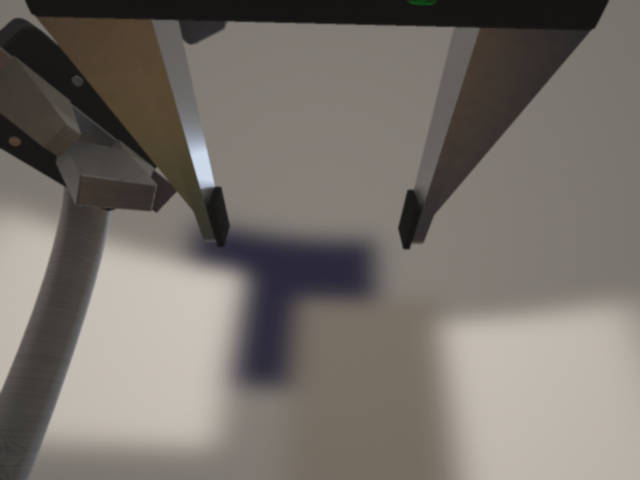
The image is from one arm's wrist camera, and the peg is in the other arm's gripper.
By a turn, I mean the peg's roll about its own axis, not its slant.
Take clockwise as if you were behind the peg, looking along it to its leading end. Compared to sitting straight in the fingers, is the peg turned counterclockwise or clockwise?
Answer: Clockwise
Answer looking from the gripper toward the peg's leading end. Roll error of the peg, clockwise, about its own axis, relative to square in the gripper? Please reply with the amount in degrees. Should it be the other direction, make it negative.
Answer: +31
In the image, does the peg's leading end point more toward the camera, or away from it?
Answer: Toward
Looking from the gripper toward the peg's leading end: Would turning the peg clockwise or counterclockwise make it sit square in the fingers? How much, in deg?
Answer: Counterclockwise, 31 degrees
